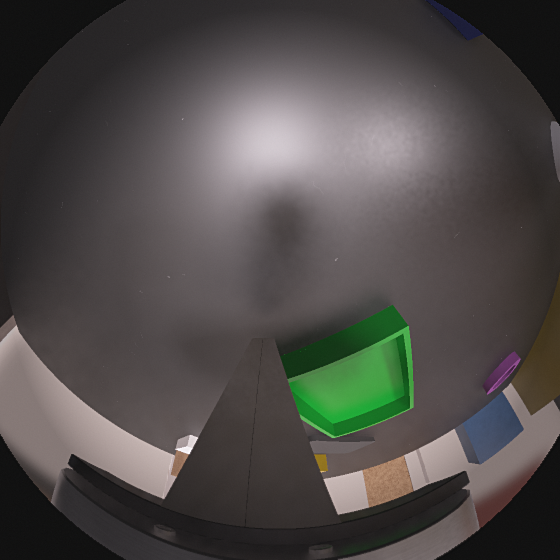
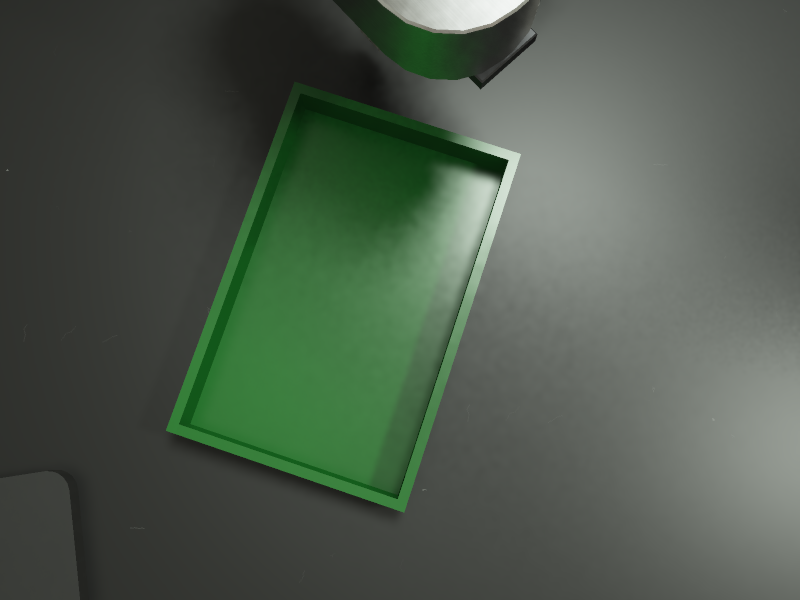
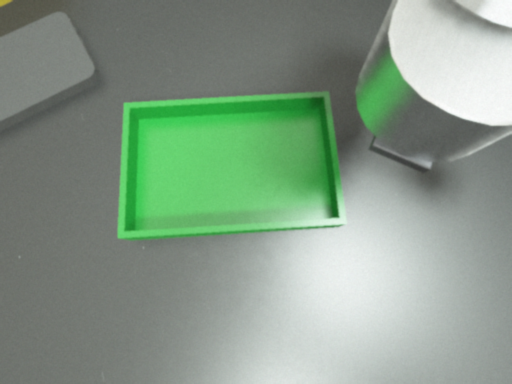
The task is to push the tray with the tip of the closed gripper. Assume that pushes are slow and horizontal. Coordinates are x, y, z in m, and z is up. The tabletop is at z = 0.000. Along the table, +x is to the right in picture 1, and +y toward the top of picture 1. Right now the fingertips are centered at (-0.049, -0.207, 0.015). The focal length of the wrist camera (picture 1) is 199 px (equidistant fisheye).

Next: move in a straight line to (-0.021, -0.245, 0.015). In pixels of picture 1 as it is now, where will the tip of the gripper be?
(308, 380)

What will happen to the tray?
It slides along with almost no turn.
